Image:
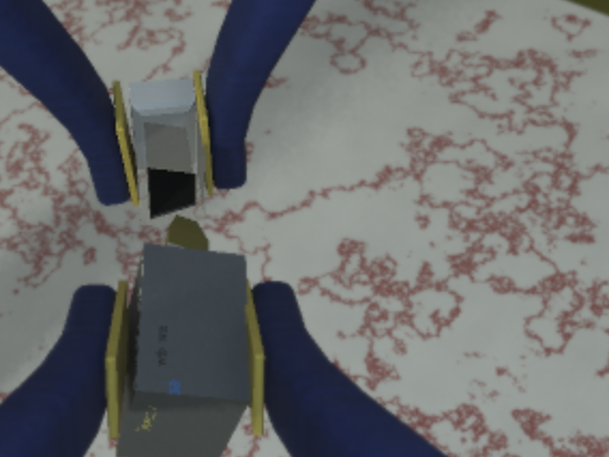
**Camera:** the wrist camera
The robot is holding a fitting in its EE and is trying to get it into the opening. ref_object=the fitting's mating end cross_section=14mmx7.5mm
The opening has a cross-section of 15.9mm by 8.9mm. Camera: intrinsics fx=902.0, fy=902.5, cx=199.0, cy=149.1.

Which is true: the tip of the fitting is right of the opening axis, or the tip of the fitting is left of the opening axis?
right

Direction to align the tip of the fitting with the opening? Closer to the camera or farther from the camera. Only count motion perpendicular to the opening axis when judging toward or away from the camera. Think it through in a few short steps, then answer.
Leading end at x=183, y=227, opening at x=172, y=192
Gap along the axis ≈ 18.5 mm
Pushed straight in, it lands at x=173, y=151
Its miss has a component of 40.0 px closer to the camera
Scale that way ≈ 3.19 px/mm
Offset = 40.0 / 3.19 = 12.5 mm
So: farther

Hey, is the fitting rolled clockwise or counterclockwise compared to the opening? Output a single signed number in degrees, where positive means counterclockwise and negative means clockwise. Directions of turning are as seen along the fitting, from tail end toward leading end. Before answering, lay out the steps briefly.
Across its leading end, its midline runs from x=172, y=226 to x=194, y=229
Matched to the opening, that would run from x=172, y=227 to x=194, y=227
So it's rolled about 11° clockwise
So: -11

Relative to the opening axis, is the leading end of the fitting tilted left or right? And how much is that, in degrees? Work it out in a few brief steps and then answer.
Leading end at x=183, y=227
30 mm back along its center line: x=180, y=380
If it were straight, that would be at x=205, y=378
The difference has a component of 24.8 px left
At about 6.27 px/mm, that's 24.8 / 6.27 = 4.0 mm
Its tail end leans asin(4.0 / 30) = 8° that way, so its leading end points right
So: right, 8 deg
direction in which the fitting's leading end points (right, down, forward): [0.01, -0.76, 0.65]
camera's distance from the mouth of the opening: 18.5 cm
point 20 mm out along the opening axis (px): x=183, y=273
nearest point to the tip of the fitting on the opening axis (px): x=182, y=267
